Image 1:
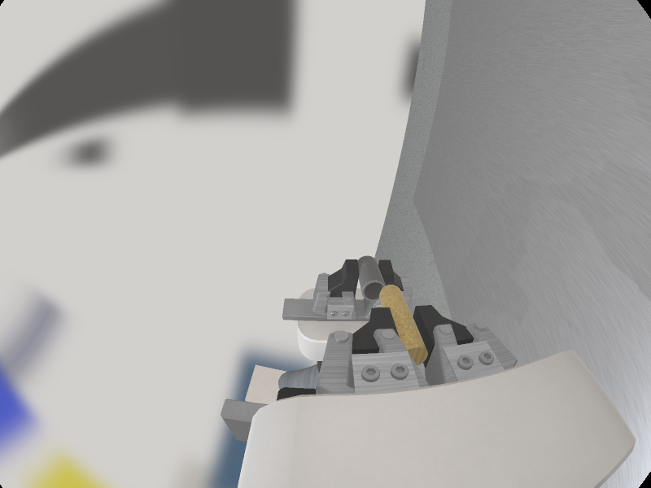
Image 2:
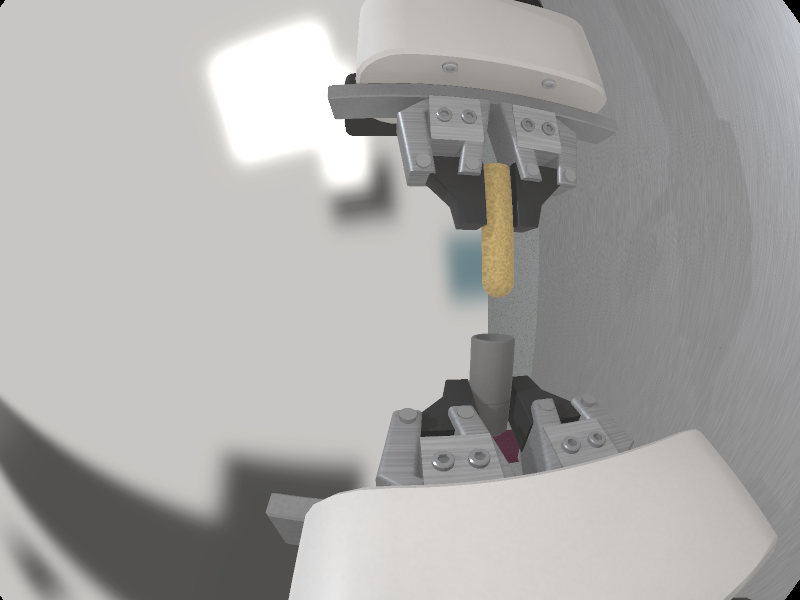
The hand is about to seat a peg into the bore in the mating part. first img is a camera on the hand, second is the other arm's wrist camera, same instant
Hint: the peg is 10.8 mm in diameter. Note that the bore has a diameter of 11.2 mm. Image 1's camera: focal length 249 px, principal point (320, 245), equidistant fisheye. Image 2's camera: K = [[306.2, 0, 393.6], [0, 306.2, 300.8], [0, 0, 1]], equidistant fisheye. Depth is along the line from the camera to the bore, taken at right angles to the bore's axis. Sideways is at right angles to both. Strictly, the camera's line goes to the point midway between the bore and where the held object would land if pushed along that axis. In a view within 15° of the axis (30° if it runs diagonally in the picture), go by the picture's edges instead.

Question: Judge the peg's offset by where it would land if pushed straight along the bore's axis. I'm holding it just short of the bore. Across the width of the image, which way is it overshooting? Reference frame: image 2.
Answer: To the right.
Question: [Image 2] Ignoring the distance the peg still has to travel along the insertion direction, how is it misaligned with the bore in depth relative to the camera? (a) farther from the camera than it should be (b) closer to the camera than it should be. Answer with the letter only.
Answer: a
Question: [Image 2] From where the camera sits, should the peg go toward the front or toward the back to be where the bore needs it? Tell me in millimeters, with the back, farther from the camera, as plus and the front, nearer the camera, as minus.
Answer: -9 mm
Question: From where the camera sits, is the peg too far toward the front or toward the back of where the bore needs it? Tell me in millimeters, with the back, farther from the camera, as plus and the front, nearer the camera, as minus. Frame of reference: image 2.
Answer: +9 mm
